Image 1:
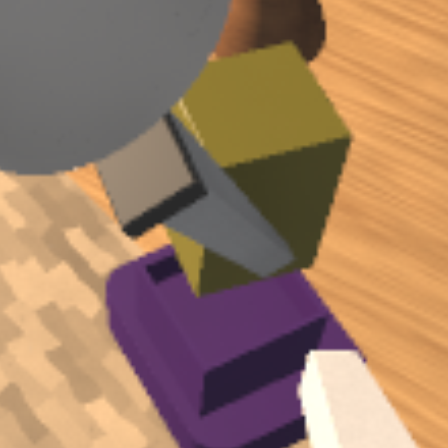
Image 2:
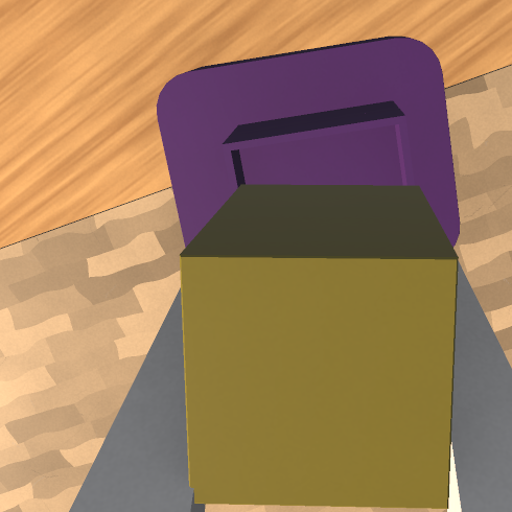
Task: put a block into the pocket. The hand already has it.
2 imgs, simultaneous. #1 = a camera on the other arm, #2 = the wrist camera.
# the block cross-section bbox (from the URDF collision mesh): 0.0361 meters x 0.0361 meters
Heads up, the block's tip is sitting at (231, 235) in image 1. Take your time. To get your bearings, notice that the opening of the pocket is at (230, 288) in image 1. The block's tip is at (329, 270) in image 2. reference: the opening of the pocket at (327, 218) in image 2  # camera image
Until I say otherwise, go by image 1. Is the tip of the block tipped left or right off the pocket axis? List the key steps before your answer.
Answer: Tip at (231, 235)
50 mm back along its center line: (253, 116)
If it were straight, that would be at (246, 123)
The difference has a component of 5.6 px right
At about 3.95 px/mm, that's 5.6 / 3.95 = 1.4 mm
Its tail end leans asin(1.4 / 50) = 2° that way, so its tip points left
Answer: left
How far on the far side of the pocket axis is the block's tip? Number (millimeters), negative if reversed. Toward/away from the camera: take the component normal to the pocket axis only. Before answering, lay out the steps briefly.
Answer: Image 1: tip at (231, 235), pocket at (230, 288)
Image 2: tip at (329, 270), pocket at (327, 218)
Let g be the gap along the axis, d the offset away from image 1's camera, and s the offset to the right in image 1
s ≈ -2.0 mm
In image 1 it looks 15.9 mm out along the axis: 0.53 g + 0.85 d = 15.9
In image 2 it looks 10.7 mm out along the axis: 0.26 g - 0.46 d - 0.85 s = 10.7
Solving: g = 32.2 mm, d = -1.4 mm
Answer: -1.4
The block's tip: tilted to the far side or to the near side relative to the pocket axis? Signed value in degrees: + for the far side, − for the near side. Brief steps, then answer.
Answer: Tip at (231, 235)
50 mm back along its center line: (253, 116)
If it were straight, that would be at (246, 123)
The difference has a component of 7.8 px to the far side
At about 2.95 px/mm, that's 7.8 / 2.95 = 2.6 mm
Its tail end leans asin(2.6 / 50) = 3° that way, so its tip points to the near side
Answer: -3
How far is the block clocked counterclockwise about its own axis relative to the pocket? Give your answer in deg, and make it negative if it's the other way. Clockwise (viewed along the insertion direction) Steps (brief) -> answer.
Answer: Across its tip, its midline runs from (174, 250) to (287, 220)
Matched to the pocket, that would run from (178, 257) to (283, 214)
So it's rolled about 9° clockwise
Answer: -9
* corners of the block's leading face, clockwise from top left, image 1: (153, 205), (263, 177), (313, 267), (196, 298)
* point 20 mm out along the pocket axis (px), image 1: (235, 254)
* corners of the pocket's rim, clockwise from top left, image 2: (230, 150), (398, 124), (420, 283), (261, 307)
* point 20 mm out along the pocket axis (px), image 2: (327, 242)
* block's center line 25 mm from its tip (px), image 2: (325, 310)
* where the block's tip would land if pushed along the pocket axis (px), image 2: (329, 228)
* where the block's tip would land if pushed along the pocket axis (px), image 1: (223, 291)
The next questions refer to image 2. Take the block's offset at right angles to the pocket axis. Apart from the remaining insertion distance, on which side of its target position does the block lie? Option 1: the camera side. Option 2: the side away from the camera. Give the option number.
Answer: 2
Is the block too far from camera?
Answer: Yes
